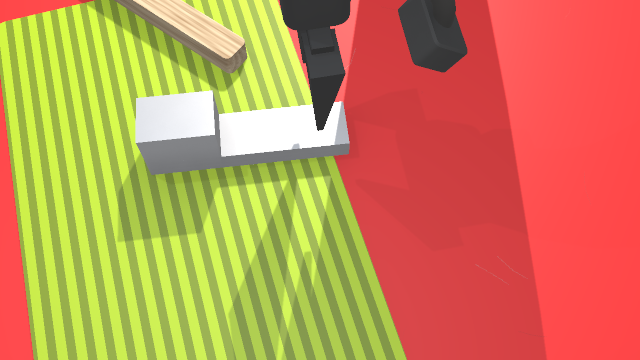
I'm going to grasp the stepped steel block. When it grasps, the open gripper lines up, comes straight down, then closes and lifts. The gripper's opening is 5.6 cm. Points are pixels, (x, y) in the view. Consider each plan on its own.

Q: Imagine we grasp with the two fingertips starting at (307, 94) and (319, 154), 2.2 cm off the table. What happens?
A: The fingers miss it, and close on air.

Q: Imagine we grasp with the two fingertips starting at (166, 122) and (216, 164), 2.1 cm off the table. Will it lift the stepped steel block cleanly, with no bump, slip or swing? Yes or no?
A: No
